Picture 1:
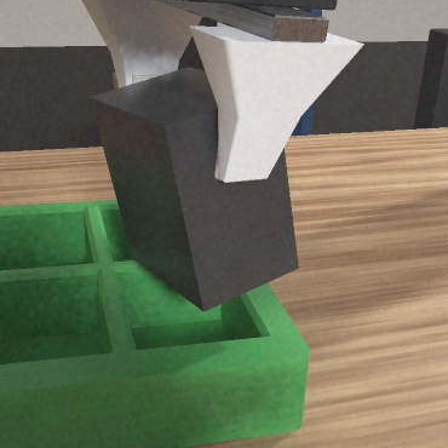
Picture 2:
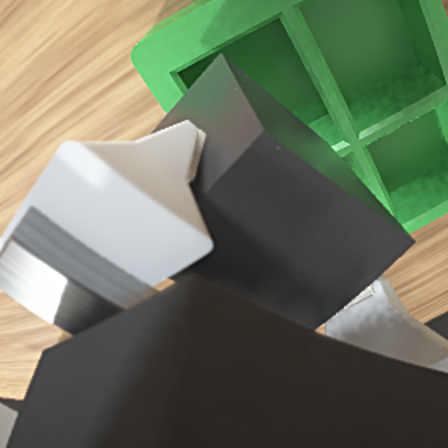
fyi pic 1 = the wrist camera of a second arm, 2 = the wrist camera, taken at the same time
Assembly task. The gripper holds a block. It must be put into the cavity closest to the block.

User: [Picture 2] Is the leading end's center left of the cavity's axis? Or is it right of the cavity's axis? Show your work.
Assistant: Leading end at (242, 140), cavity at (264, 111)
Gap along the axis ≈ 13.5 mm
Pushed straight in, it lands at (242, 123)
Its miss has a component of 23.2 px left
Scale that way ≈ 2.57 px/mm
Offset = 23.2 / 2.57 = 9.0 mm
=> Left

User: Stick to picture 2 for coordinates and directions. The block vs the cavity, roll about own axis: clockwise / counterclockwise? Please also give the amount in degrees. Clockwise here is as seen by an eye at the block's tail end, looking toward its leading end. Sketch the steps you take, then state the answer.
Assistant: Across its leading end, its midline runs from (208, 177) to (278, 101)
Matched to the cavity, that would run from (197, 167) to (288, 113)
So it's rolled about 18° counterclockwise
=> Counterclockwise, 18°

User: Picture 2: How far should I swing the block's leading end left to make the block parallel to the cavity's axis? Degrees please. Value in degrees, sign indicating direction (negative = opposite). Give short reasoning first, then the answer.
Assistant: Leading end at (242, 140)
50 mm back along its center line: (280, 229)
If it were straight, that would be at (244, 244)
The difference has a component of 37.2 px right
At about 4.12 px/mm, that's 37.2 / 4.12 = 9.0 mm
Its tail end leans asin(9.0 / 50) = 10° that way, so its leading end points left
=> -10

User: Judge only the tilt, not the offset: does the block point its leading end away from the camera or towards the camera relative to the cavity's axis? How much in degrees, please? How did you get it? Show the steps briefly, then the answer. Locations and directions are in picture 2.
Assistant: If it were straight, the block would be seen about 31° from end-on
It's seen about 28° from end-on
Its tail end leans 31 - 28 = 3° towards the camera, so its leading end points away from the camera
=> Away, 3°

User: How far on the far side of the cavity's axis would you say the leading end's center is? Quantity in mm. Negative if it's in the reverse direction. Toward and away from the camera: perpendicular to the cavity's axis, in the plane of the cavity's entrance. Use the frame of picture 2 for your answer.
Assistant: +4.3

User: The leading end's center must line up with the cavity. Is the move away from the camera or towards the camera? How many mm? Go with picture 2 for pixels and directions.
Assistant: Towards, 4.3 mm
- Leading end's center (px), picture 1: (211, 263)
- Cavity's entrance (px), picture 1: (184, 298)
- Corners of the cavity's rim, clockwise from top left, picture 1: (116, 268), (222, 259), (263, 333), (136, 346)
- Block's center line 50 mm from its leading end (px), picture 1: (184, 128)
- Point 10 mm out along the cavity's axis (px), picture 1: (184, 274)
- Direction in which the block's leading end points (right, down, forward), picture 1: [0.15, 0.82, 0.55]
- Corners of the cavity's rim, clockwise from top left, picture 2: (176, 74), (279, 18), (344, 143), (253, 186)
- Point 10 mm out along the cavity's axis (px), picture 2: (266, 124)
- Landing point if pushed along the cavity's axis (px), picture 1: (210, 296)

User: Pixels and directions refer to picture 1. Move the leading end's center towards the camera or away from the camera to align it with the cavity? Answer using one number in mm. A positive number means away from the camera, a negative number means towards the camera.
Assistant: -2.2

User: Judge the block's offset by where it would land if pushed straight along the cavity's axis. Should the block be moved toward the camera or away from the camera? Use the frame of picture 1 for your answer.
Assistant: toward the camera
